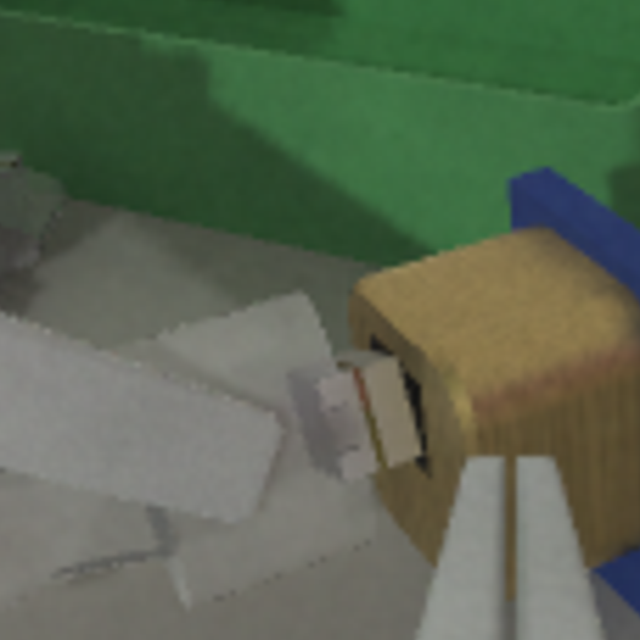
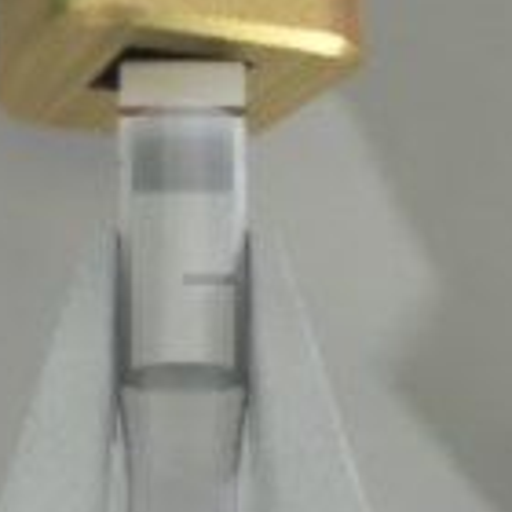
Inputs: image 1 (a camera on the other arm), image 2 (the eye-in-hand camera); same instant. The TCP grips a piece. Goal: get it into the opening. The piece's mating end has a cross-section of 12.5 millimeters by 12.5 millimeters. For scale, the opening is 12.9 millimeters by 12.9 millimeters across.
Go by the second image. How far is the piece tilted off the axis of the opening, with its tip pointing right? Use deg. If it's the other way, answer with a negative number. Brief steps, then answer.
Tip at (182, 82)
30 mm back along its center line: (182, 368)
If it were straight, that would be at (182, 368)
The difference has a component of 0.0 px right
At about 10.05 px/mm, that's 0.0 / 10.05 = 0.0 mm
Its rear end leans asin(0.0 / 30) = 0° that way
So: 0
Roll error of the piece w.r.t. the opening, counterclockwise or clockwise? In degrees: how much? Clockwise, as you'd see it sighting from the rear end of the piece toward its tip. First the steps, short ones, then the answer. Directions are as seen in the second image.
Across its tip, its midline runs from (126, 82) to (239, 82)
Matched to the opening, that would run from (129, 75) to (234, 89)
So it's rolled about 22° counterclockwise
So: counterclockwise, 22 degrees
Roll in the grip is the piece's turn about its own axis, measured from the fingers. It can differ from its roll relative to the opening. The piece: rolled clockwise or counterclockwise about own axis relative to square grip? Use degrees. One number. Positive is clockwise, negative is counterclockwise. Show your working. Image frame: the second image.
Across its tip, its midline runs from (126, 82) to (239, 82)
Square in the fingers, that would run from (126, 82) to (239, 82)
So it's rolled about 0°
So: 0
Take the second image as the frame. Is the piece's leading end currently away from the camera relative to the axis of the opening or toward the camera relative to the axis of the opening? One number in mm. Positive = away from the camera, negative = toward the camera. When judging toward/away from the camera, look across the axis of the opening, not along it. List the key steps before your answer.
The second image: tip at (182, 82), opening at (168, 75)
The first image: tip at (392, 399), opening at (399, 405)
Let g be the gap along the axis, d the offset away from the second image's camera, and s the offset to the right in the second image
s ≈ 1.5 mm
In the second image it looks 0.7 mm out along the axis: 0.94 g + 0.33 d = 0.7
In the first image it looks -1.0 mm across the axis (down is positive): 0.97 d + 0.23 s = -1.0
Solving: g = 1.2 mm, d = -1.4 mm
So: -1.4
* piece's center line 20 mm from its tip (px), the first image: (238, 451)
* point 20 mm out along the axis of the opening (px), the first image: (247, 457)
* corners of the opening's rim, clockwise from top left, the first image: (372, 339), (417, 385), (427, 473), (383, 424)
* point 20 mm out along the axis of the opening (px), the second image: (168, 260)
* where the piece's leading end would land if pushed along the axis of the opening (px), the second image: (182, 71)
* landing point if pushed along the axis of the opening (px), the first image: (401, 396)
